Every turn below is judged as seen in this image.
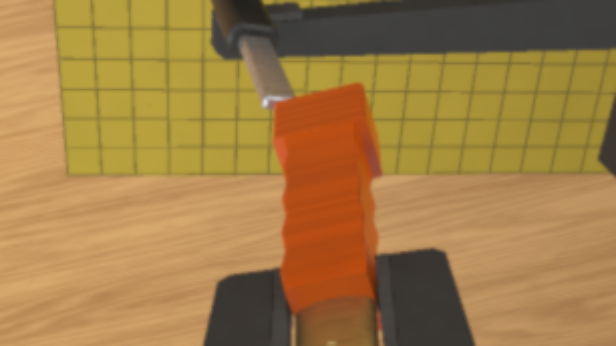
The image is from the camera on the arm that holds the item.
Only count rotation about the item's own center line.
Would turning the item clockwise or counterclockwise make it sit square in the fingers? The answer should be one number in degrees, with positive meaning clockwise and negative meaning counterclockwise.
+7
